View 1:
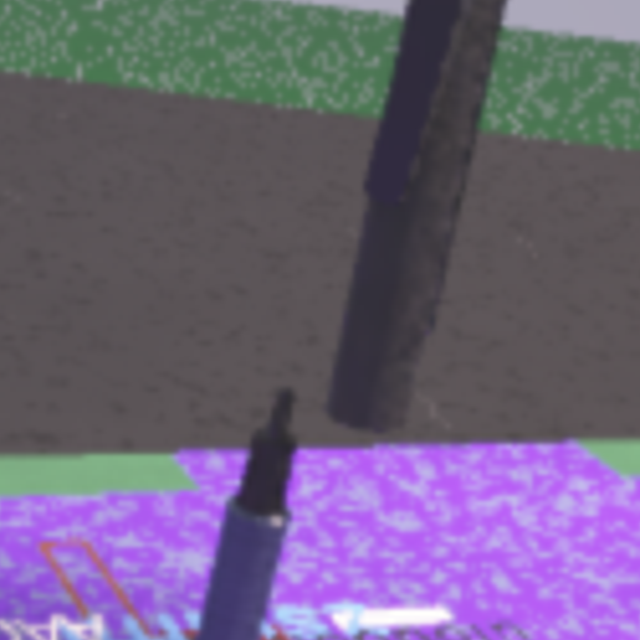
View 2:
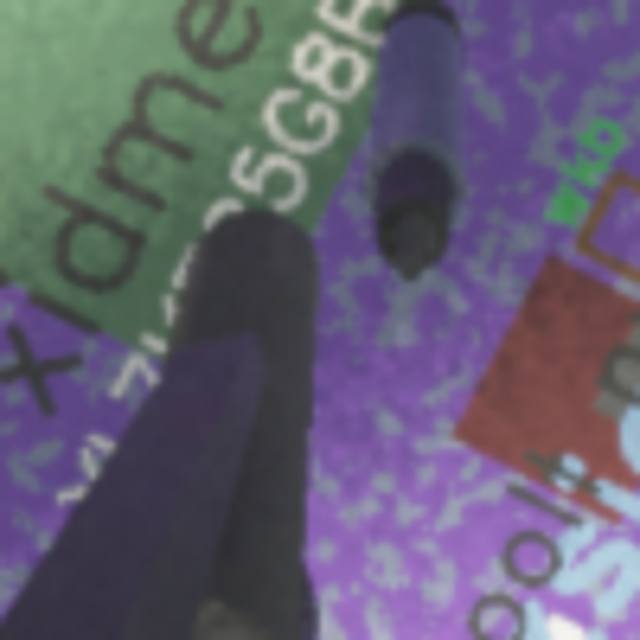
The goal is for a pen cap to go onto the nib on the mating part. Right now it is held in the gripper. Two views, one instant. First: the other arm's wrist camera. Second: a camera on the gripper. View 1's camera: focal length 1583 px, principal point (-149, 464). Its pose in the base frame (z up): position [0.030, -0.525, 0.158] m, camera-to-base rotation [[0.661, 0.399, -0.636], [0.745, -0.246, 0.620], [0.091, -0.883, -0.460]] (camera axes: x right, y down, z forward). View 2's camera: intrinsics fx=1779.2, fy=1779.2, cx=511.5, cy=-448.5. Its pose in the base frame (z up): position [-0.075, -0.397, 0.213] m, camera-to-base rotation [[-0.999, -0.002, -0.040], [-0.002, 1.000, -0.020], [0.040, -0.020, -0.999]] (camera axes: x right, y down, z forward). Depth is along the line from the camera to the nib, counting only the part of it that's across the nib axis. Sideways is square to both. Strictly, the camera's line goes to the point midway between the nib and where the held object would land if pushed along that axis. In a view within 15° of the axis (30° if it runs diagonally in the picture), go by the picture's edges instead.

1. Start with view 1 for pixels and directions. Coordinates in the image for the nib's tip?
(286, 390)
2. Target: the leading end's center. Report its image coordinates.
(365, 417)
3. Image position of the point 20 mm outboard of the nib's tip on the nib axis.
(320, 251)
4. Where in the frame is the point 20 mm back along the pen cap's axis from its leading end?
(395, 271)
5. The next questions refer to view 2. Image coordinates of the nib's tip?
(411, 268)
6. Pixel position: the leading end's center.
(253, 274)
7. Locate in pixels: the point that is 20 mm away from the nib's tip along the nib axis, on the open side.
(406, 382)
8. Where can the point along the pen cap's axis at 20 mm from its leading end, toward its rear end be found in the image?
(235, 387)
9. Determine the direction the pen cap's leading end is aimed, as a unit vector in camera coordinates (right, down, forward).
[-0.09, 0.03, 1.00]
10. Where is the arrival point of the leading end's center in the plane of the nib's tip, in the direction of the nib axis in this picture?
(254, 268)
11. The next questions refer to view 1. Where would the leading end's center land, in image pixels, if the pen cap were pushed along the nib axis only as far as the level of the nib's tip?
(363, 424)
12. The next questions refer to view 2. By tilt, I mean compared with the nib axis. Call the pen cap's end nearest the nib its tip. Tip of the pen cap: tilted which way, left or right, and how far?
3° to the left
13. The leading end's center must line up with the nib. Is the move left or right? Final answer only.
right
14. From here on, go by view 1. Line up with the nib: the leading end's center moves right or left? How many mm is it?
left, 10.7 mm
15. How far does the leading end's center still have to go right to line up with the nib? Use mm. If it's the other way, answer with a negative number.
-10.7
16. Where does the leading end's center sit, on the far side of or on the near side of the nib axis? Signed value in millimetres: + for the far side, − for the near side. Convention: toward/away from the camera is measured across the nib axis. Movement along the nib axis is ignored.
-5.9
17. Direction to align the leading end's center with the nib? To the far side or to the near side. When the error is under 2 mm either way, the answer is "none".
far side
